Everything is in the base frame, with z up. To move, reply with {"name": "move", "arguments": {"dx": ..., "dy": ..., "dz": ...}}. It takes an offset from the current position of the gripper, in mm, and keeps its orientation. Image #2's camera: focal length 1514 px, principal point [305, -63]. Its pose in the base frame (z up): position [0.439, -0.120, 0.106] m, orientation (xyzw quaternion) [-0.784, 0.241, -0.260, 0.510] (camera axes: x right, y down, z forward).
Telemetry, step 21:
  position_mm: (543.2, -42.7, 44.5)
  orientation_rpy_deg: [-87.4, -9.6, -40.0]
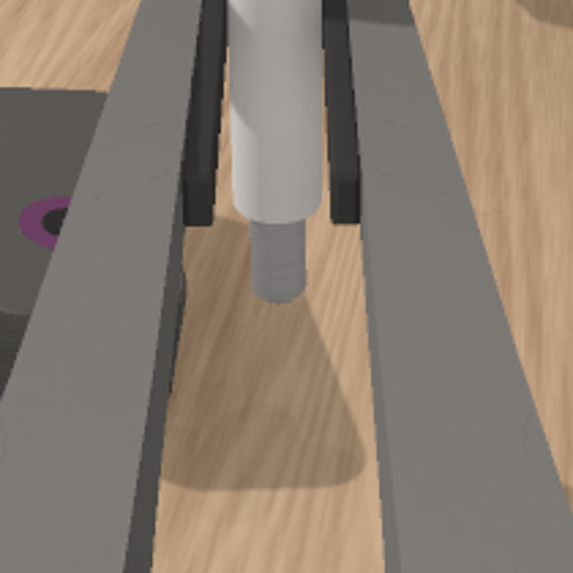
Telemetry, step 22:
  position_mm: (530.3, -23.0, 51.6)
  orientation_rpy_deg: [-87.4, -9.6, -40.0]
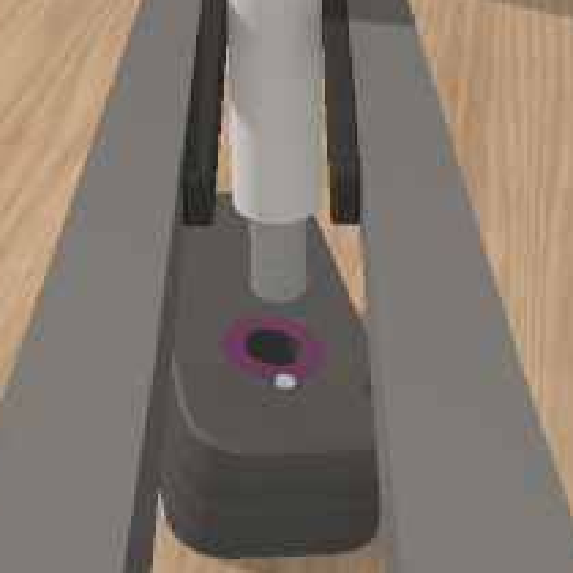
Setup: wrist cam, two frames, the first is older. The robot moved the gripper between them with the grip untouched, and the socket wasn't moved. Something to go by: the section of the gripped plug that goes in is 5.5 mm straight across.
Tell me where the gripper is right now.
(530.3, -23.0, 51.6)
